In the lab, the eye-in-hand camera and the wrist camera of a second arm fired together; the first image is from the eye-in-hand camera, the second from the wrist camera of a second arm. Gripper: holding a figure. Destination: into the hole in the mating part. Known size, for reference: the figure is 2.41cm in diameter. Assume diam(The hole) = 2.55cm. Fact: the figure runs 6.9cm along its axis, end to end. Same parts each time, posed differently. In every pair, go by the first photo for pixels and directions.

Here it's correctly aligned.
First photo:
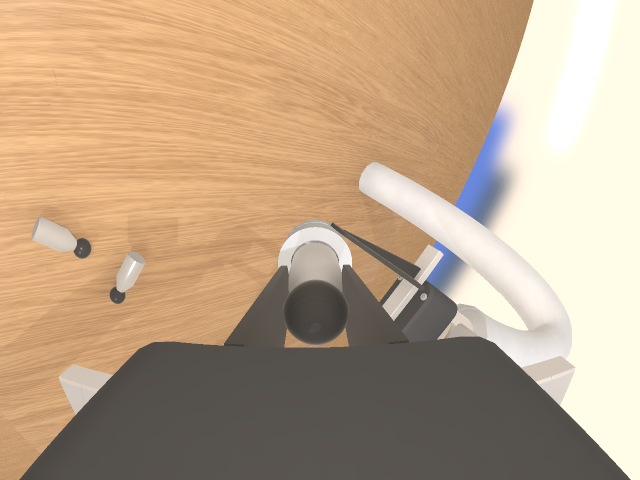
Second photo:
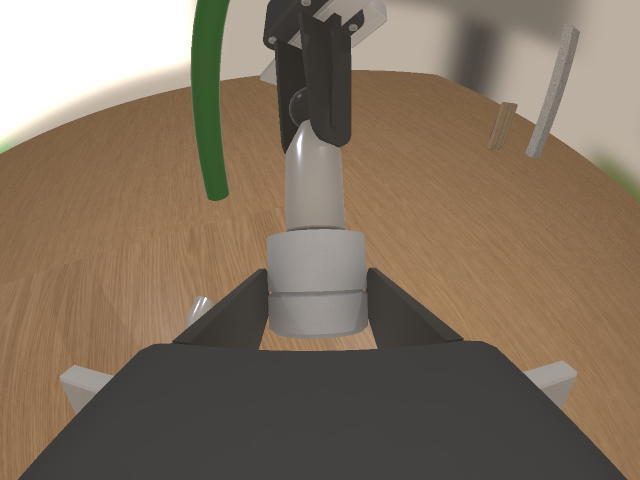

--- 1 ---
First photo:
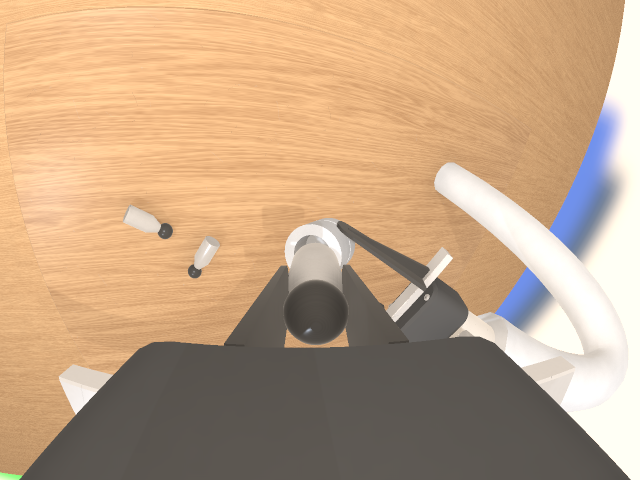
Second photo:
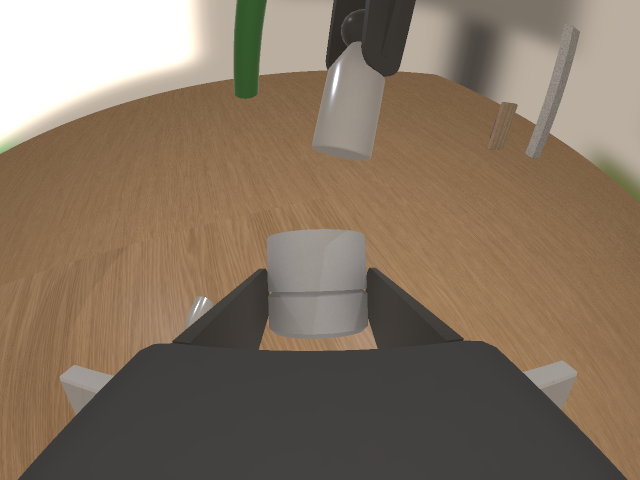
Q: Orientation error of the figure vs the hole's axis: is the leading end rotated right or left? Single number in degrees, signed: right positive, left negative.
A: -21
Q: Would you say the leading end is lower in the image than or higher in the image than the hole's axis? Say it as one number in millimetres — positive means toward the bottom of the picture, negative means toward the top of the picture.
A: -3.2
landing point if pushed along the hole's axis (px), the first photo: (333, 251)
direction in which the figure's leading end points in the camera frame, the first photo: [-0.02, -0.18, 0.98]

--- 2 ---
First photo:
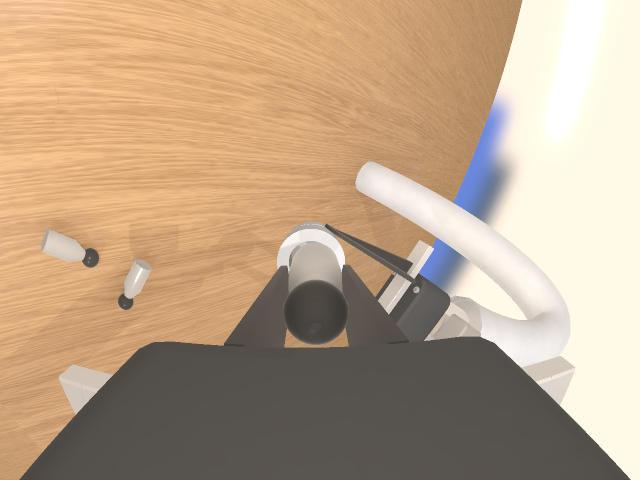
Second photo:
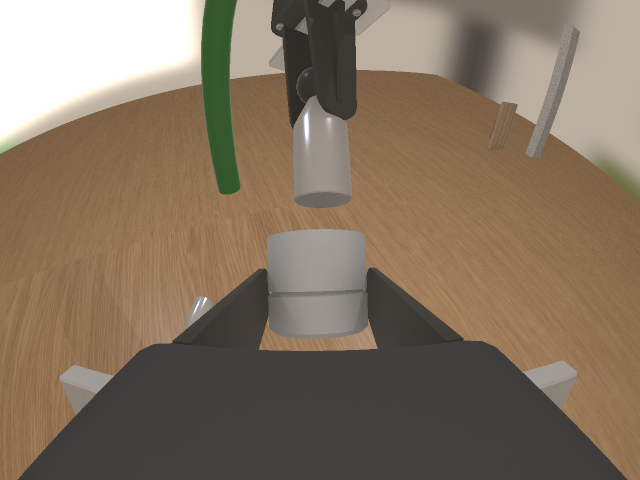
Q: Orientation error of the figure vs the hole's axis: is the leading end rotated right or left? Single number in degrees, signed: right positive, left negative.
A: 0
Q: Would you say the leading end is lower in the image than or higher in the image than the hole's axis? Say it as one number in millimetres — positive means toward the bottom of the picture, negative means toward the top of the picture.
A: -2.7
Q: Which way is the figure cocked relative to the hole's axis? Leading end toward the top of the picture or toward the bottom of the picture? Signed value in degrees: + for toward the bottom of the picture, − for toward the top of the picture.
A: 0
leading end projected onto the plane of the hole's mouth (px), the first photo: (314, 258)
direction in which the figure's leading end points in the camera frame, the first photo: [-0.02, -0.18, 0.98]

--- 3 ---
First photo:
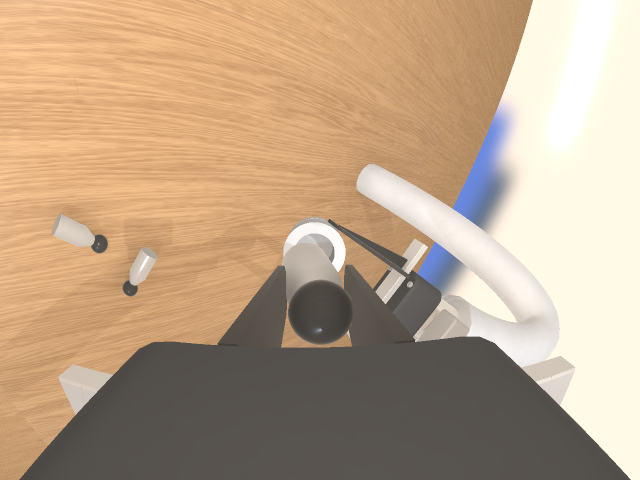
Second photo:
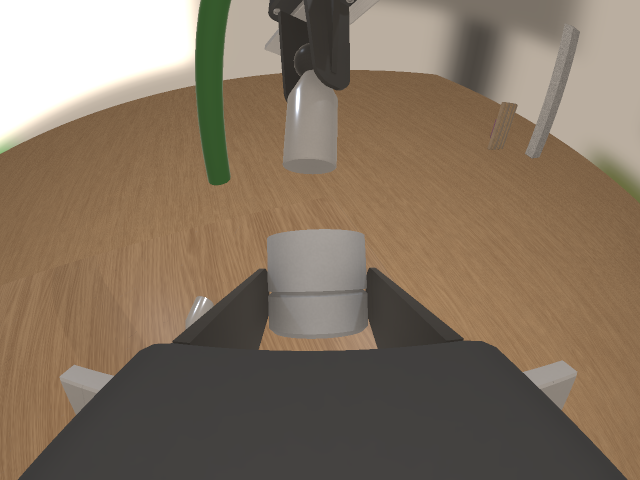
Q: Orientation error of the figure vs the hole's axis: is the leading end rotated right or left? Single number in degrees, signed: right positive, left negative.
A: -7
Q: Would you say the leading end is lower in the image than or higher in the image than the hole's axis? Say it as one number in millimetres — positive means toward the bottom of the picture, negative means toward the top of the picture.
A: -1.1
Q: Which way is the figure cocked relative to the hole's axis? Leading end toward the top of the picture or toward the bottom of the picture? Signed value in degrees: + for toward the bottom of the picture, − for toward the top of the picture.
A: 0
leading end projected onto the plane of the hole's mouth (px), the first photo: (306, 251)
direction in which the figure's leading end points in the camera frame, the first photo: [-0.14, -0.18, 0.97]

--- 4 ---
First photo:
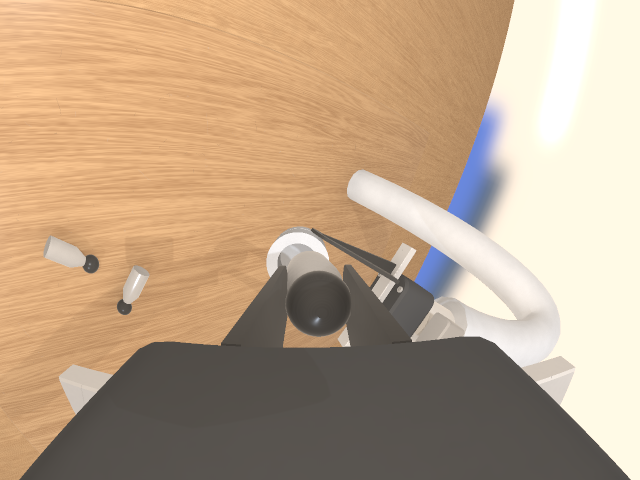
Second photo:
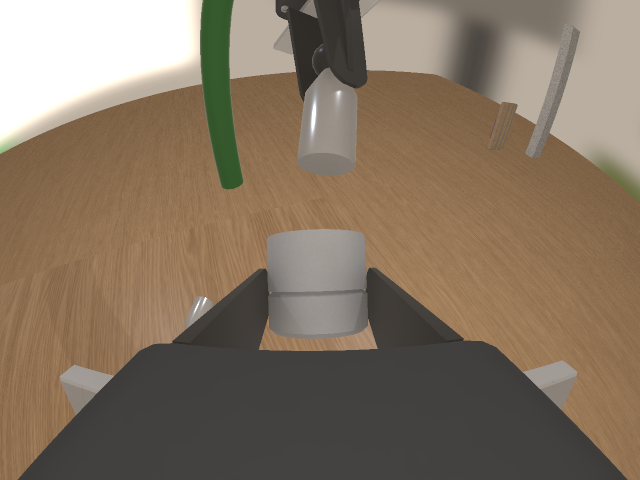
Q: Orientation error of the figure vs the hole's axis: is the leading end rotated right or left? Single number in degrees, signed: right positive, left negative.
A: -3
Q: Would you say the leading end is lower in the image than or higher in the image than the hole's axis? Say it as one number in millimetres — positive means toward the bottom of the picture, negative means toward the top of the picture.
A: -1.4
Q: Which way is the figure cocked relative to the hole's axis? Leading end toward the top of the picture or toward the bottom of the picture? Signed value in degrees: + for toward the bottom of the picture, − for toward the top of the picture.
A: 5
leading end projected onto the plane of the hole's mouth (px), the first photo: (309, 261)
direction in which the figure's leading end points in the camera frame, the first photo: [-0.09, -0.05, 1.00]
